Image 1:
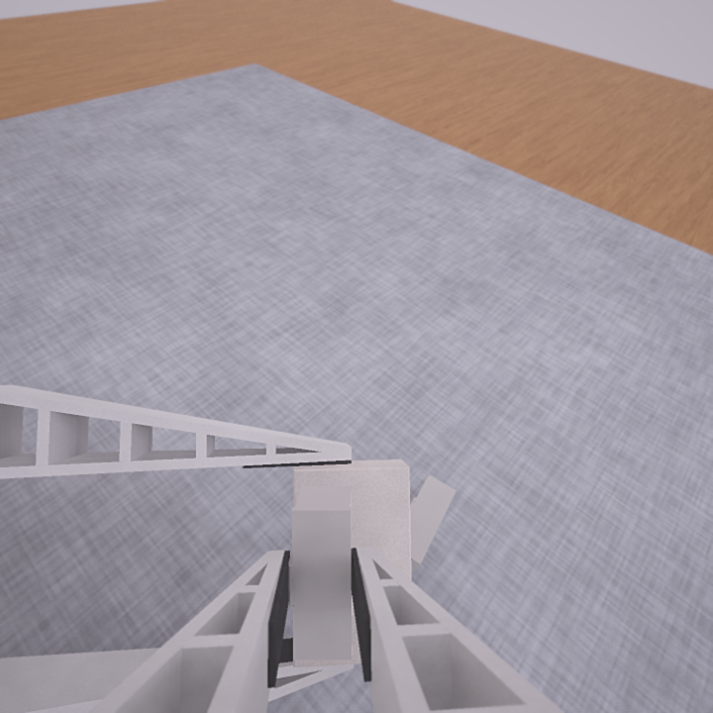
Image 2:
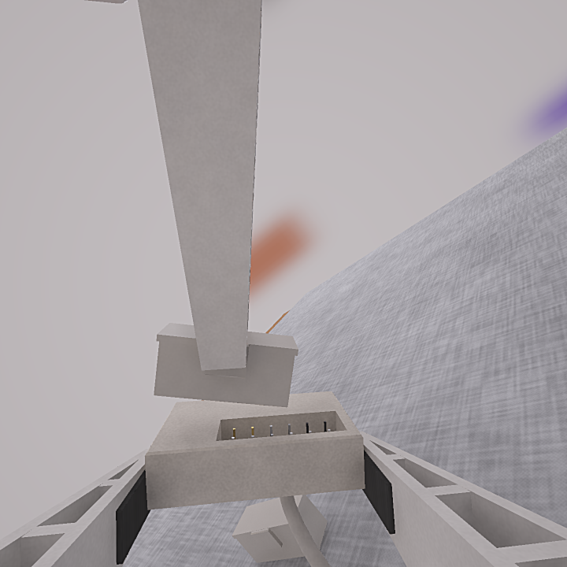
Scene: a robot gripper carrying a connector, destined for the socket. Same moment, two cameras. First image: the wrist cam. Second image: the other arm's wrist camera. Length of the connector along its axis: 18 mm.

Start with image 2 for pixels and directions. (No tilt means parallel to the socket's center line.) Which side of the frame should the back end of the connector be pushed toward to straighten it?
Left

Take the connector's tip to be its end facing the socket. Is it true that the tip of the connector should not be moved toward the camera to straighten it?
No

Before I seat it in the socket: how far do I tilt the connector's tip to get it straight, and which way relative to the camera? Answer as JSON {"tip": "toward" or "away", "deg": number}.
{"tip": "toward", "deg": 4.5}

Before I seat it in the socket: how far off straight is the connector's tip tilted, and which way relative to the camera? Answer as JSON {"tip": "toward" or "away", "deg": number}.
{"tip": "away", "deg": 4.5}

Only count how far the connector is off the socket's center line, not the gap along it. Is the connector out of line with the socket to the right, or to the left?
left

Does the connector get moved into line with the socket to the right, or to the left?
right
